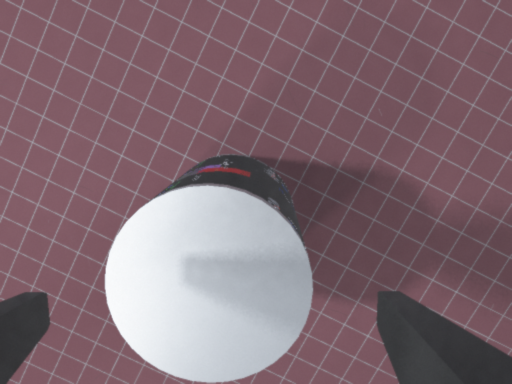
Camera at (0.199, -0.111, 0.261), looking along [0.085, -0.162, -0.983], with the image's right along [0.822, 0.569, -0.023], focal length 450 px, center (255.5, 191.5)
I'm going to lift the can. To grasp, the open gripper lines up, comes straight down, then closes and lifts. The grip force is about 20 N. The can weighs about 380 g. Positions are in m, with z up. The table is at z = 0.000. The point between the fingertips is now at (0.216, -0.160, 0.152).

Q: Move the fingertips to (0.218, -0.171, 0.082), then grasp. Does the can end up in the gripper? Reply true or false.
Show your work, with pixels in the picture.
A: Open fingertips: (119, 256) and (324, 255)
Their height above the table: 0.082 m
Way in: clear.
The fingers overlap it by 0.028 m from their tips.
Width at the pads: 0.073 m
Once gripped, the pads press on it head-on.
Weight: about 380 g
Center of mass: (223, 242), 0.003 m horizontally from the middle of where it's gripped
The pads can hold that.
Answer: true
